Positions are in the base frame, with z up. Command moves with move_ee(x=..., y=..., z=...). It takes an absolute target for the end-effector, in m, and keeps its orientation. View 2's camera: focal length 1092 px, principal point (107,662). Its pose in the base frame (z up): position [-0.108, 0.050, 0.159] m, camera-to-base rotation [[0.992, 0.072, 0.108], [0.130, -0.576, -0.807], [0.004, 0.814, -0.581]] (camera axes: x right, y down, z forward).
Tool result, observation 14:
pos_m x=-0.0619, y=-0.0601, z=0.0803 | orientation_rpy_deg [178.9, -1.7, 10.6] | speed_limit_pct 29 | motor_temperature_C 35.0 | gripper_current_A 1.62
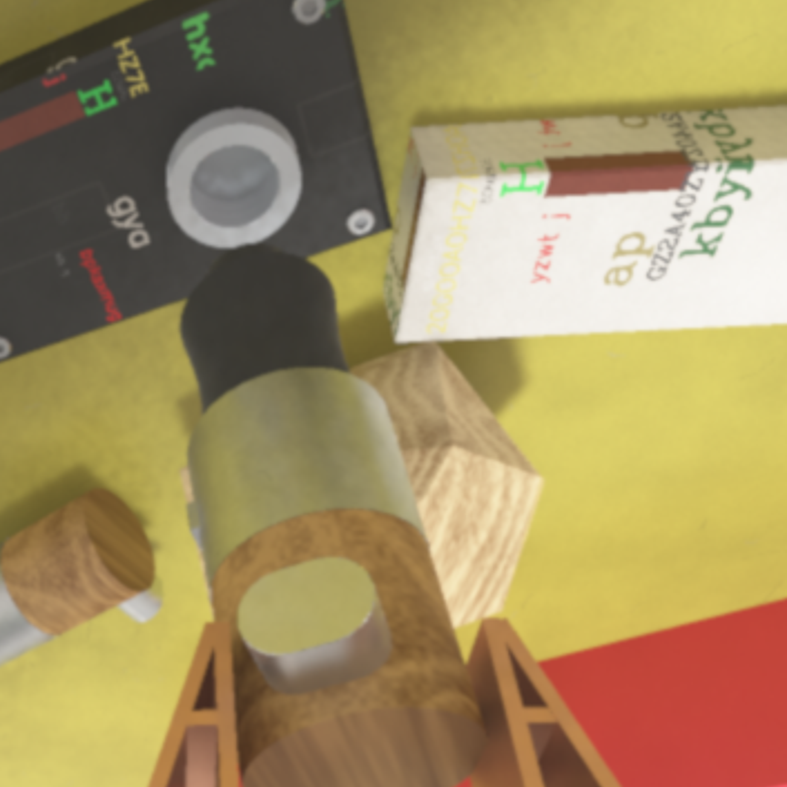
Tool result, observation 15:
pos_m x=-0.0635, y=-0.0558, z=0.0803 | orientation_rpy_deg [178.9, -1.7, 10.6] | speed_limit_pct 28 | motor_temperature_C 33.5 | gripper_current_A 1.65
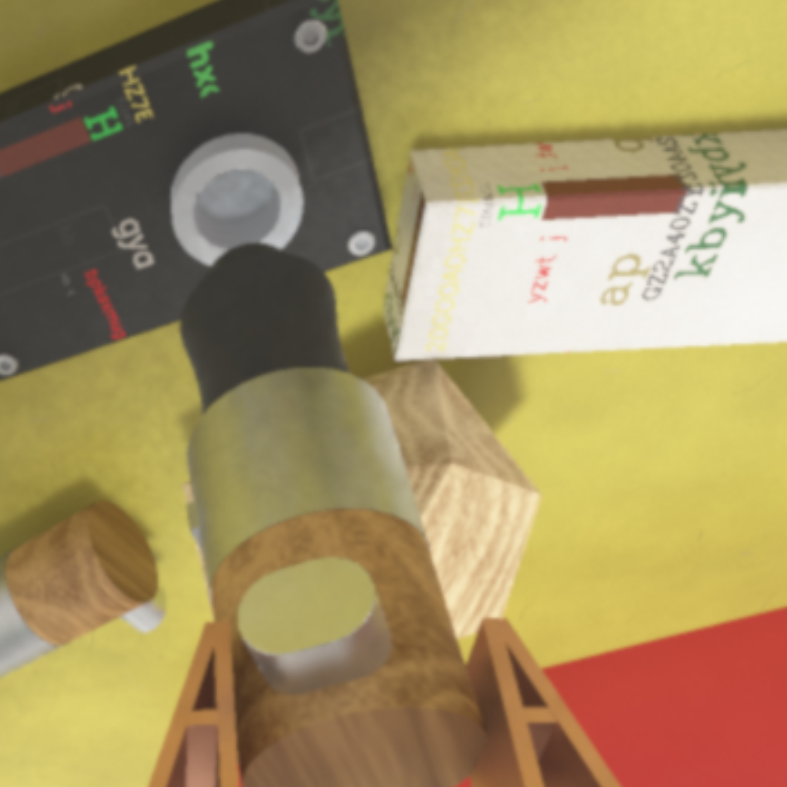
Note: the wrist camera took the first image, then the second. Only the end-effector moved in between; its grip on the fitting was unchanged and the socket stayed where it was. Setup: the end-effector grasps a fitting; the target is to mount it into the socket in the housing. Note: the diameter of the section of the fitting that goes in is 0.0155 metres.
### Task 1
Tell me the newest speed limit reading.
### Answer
28%
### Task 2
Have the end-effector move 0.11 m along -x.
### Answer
move_ee(x=-0.1735, y=-0.0558, z=0.0803)
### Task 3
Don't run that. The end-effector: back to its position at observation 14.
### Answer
move_ee(x=-0.0619, y=-0.0601, z=0.0803)
